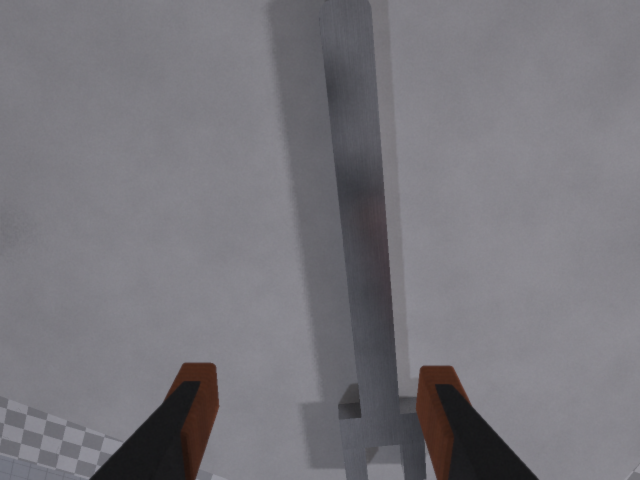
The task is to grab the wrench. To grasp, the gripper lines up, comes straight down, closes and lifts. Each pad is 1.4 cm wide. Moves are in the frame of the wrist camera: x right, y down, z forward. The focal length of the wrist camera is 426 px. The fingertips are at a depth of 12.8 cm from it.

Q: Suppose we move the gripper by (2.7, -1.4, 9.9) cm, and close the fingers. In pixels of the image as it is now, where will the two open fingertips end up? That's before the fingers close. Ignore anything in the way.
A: (313, 296) and (426, 297)

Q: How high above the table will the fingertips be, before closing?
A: 0.5 cm

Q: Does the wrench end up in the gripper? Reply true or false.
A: true

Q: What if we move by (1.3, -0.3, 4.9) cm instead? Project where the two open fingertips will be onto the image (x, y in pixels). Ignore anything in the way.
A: (277, 339) and (421, 341)

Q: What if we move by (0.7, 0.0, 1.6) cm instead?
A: (250, 369) and (427, 372)

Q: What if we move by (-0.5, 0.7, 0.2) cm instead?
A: (202, 406) and (397, 408)

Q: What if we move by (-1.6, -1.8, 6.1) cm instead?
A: (214, 298) and (349, 300)
